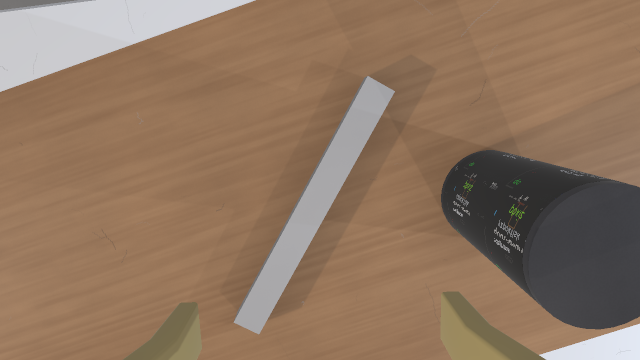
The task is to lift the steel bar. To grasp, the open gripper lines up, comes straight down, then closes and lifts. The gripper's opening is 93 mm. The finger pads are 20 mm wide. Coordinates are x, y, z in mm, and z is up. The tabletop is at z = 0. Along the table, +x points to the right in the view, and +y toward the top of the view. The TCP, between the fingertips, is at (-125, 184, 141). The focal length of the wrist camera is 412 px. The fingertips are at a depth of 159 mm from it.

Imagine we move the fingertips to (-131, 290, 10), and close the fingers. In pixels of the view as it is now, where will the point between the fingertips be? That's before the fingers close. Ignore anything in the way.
(307, 66)

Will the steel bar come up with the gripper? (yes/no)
no

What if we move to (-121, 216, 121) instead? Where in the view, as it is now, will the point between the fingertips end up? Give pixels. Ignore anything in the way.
(328, 226)

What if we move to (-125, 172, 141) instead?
(319, 349)
